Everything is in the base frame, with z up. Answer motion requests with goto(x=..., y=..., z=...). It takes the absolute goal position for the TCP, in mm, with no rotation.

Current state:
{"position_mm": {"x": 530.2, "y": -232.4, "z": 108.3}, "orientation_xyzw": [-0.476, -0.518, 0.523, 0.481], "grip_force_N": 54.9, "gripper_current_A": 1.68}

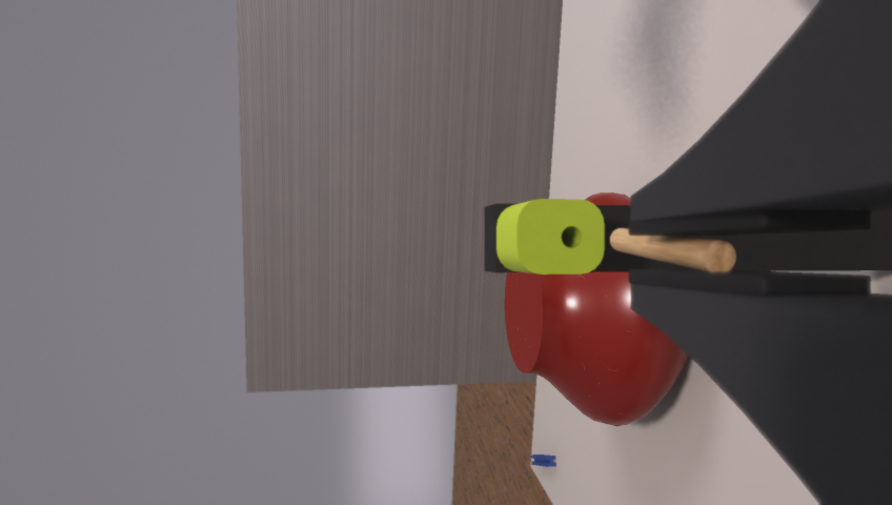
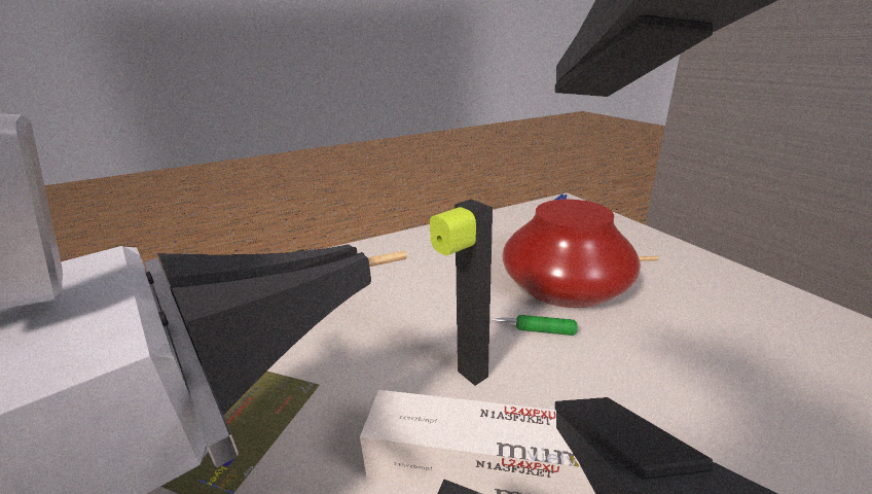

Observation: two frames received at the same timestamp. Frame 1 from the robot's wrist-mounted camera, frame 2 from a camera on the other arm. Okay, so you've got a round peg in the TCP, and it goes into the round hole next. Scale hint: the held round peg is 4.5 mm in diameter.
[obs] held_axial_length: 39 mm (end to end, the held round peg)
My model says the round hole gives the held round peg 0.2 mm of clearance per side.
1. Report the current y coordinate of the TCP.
-232.4 mm

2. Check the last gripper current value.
1.68 A
